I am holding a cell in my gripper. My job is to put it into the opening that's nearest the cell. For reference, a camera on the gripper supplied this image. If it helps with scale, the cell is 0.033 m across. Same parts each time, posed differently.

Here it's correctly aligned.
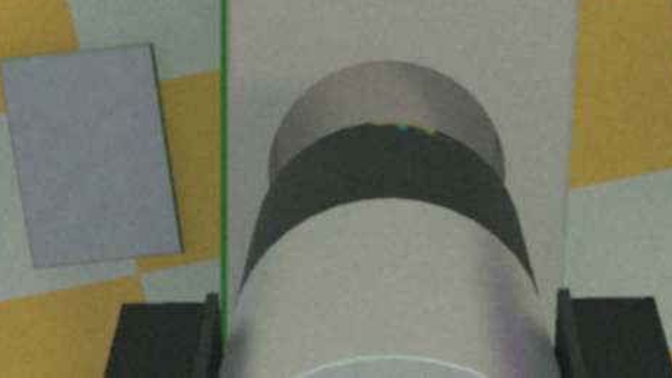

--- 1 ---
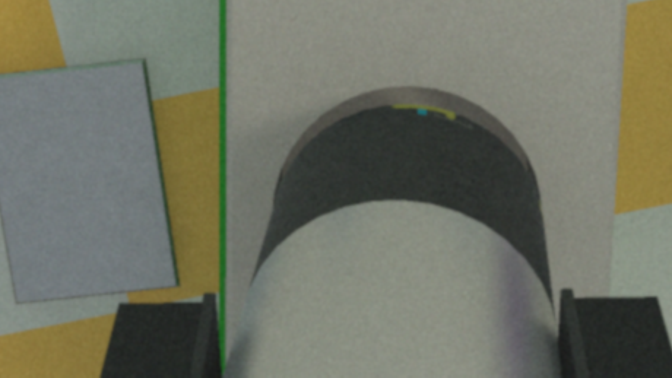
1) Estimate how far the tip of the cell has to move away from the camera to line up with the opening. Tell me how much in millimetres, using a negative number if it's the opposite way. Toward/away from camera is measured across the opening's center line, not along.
-0.1

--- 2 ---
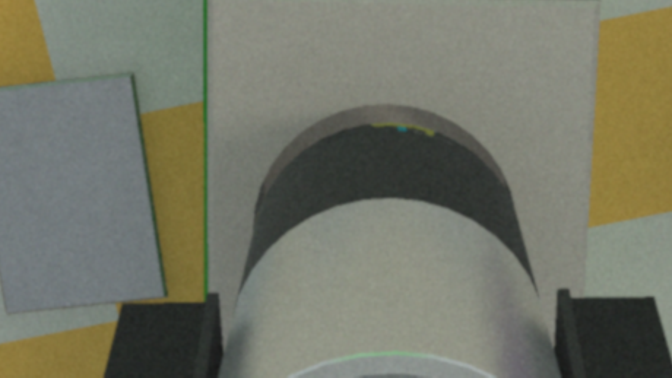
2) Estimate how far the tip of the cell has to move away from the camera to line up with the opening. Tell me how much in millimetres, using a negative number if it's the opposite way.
+0.2

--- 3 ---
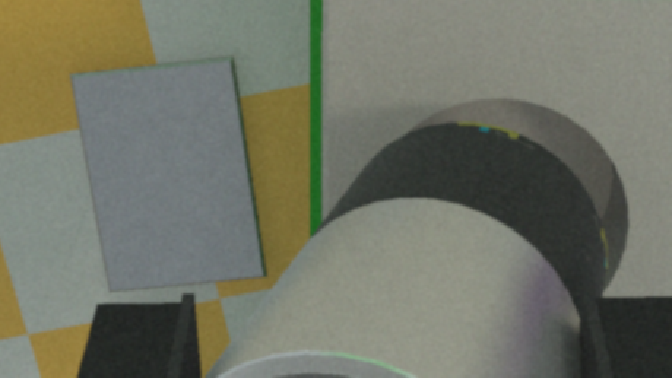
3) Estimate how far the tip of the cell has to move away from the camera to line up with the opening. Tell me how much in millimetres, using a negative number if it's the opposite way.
+0.8

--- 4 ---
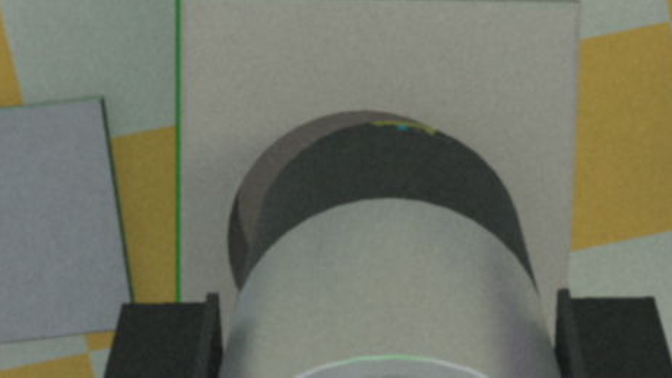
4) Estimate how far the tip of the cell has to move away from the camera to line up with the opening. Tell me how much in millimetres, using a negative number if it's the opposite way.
-0.2
